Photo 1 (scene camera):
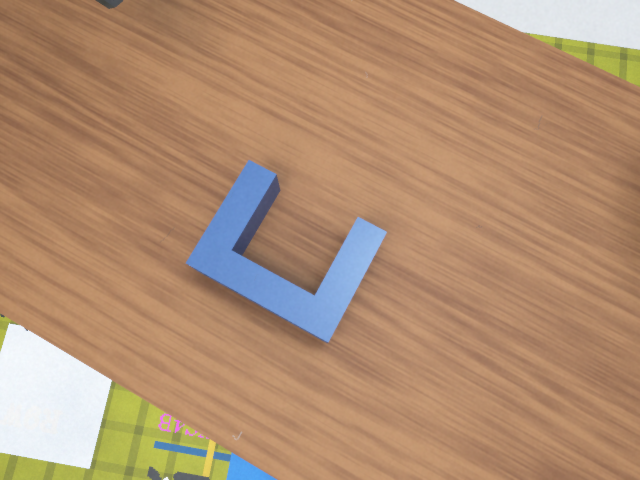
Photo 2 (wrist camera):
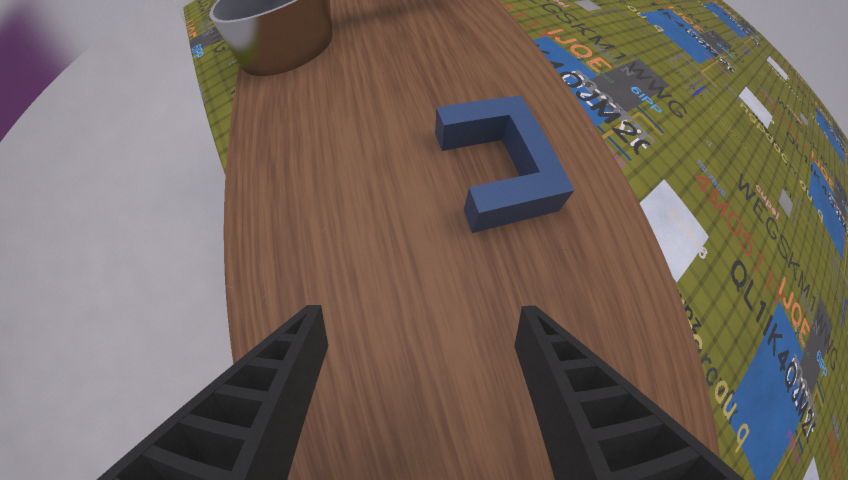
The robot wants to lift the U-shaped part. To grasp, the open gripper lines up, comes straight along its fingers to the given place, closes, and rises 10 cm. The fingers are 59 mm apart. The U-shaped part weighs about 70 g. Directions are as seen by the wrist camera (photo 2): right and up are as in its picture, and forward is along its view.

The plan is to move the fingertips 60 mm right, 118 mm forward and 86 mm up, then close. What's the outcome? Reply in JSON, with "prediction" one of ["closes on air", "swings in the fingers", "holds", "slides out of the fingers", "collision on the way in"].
{"prediction": "holds"}

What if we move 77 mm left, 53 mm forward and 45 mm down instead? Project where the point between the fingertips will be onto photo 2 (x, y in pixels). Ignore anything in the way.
(272, 378)

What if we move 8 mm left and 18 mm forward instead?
(399, 315)

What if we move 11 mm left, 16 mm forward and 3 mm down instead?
(389, 326)

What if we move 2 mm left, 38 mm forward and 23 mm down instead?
(417, 357)

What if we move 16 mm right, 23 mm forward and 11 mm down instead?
(465, 339)

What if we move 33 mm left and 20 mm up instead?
(312, 261)

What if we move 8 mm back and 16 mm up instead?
(421, 280)

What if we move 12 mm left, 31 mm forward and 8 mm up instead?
(389, 287)
